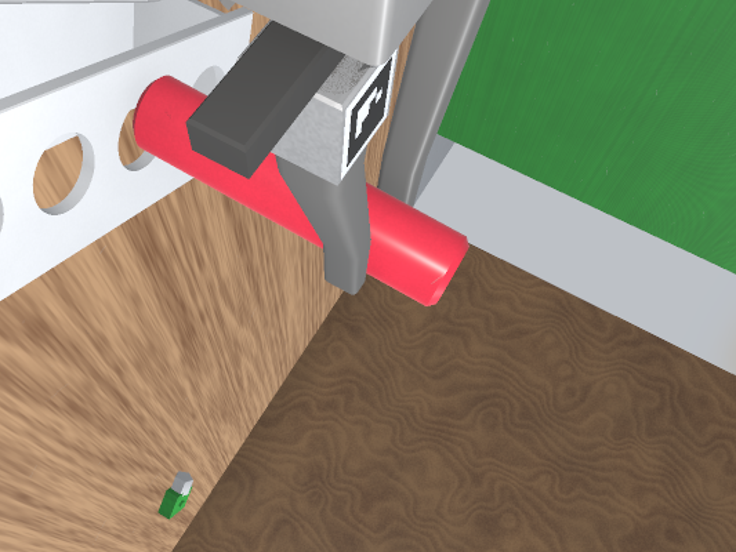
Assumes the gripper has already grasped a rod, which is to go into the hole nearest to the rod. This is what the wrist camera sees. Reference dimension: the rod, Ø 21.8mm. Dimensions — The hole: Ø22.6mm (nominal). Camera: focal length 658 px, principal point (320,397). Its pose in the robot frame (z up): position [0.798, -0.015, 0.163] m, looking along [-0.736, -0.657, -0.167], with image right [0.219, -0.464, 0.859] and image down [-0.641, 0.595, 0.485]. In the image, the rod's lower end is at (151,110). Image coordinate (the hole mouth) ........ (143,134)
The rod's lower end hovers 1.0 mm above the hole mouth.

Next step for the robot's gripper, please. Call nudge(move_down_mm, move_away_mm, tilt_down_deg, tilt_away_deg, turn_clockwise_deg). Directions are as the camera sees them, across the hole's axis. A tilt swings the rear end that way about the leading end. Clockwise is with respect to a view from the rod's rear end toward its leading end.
nudge(7.1, 2.4, -2, -5, 0)
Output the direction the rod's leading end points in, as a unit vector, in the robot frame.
[0.08, 0.06, -0.99]
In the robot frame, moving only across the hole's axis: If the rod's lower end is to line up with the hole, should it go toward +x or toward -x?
-x
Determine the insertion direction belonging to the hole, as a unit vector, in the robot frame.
[0.00, 0.00, -1.00]
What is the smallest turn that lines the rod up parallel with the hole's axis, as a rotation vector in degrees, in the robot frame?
[-4, 4, 0]
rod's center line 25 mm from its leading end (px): (225,150)
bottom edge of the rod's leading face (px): (139,139)
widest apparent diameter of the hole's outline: 79 px
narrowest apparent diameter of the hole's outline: 44 px
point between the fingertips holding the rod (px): (369,240)
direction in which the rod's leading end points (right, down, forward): [-0.87, -0.50, 0.07]
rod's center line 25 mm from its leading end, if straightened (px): (223,146)
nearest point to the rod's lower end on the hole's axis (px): (146,135)
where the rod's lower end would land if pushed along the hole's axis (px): (148,108)
